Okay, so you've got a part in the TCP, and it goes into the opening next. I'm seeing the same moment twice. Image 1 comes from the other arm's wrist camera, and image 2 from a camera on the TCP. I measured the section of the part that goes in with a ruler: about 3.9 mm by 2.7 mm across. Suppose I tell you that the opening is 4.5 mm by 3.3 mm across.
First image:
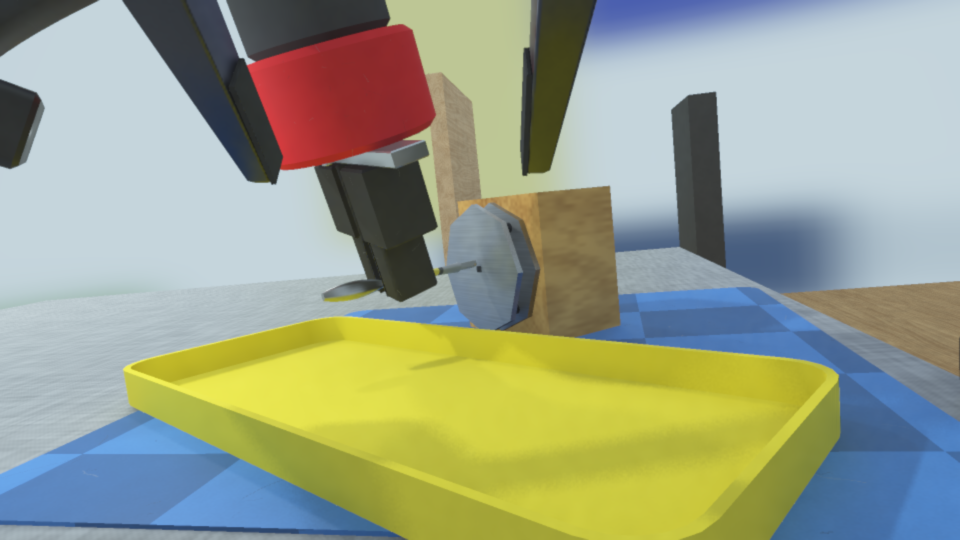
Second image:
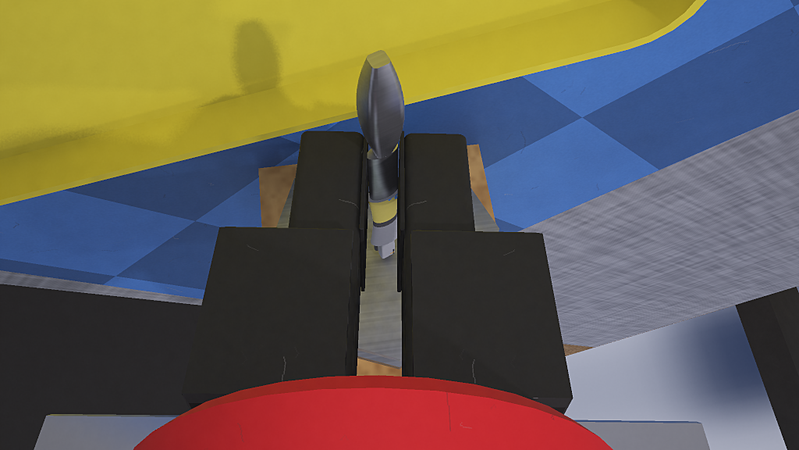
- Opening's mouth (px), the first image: (479, 269)
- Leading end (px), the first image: (474, 263)
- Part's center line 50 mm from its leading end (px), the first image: (380, 284)
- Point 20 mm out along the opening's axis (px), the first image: (443, 275)
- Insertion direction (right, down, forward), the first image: [0.83, -0.14, 0.53]
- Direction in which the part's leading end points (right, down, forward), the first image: [0.82, -0.19, 0.54]
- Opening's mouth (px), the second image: (382, 244)
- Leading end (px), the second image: (386, 252)
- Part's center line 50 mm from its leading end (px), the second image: (382, 148)
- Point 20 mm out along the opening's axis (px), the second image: (381, 213)
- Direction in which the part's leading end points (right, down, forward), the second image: [0.00, 0.44, 0.90]
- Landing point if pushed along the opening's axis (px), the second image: (386, 254)
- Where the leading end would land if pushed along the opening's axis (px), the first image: (477, 263)
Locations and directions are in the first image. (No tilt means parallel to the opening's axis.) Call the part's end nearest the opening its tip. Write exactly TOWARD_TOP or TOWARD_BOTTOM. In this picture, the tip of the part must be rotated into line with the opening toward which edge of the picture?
TOWARD_BOTTOM
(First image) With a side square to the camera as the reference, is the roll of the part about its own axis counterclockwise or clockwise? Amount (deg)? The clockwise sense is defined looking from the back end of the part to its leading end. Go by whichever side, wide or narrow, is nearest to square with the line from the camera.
Hard to tell from this view: somewhere between 2 degrees counterclockwise and 56 degrees counterclockwise. A closer look or another angle would help.
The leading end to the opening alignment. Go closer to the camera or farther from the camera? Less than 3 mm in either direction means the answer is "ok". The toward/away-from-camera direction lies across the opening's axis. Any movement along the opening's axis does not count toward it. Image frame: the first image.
ok
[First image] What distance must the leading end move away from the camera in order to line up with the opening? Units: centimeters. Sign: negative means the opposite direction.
0.0
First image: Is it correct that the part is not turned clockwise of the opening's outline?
Yes
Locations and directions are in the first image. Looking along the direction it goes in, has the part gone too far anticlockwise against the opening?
Yes
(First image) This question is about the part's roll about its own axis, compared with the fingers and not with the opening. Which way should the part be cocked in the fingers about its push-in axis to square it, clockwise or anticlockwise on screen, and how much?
clockwise, 29°
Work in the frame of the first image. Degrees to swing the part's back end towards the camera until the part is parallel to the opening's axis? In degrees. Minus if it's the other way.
0
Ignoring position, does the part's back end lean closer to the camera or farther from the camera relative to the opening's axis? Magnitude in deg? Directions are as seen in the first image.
0 degrees
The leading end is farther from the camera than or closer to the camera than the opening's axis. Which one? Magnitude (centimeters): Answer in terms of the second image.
Closer, 0.3 cm
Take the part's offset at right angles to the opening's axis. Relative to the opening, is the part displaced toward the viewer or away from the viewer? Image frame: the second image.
Toward the viewer
